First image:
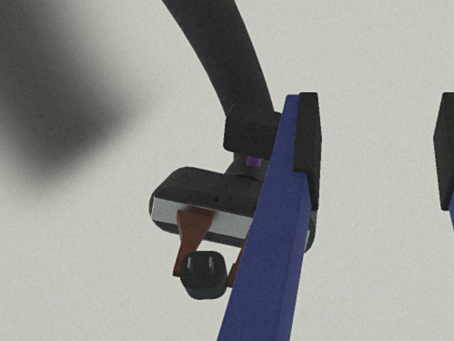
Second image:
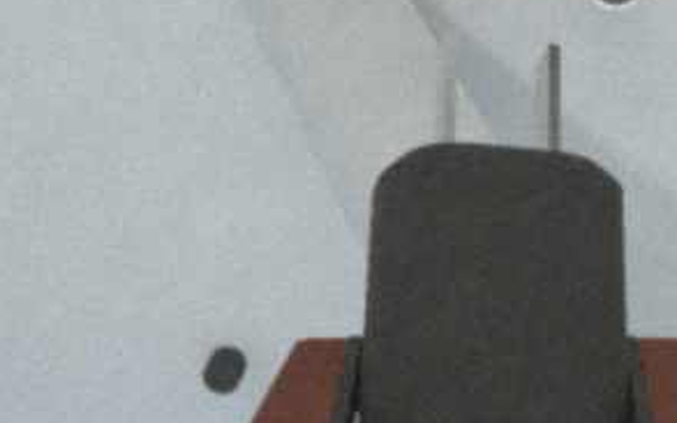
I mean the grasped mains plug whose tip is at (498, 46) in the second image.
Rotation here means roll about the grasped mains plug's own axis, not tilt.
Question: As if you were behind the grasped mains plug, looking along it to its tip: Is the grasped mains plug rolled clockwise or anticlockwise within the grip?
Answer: Clockwise
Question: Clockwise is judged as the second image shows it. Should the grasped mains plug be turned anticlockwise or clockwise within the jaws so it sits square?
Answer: Anticlockwise
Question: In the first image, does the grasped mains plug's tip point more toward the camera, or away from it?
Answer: Toward
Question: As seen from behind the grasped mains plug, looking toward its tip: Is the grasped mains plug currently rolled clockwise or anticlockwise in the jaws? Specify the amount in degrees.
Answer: Clockwise, 13 degrees
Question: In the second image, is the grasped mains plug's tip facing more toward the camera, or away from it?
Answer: Away
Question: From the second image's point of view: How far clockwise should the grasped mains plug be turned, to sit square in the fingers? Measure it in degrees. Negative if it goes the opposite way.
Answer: -13
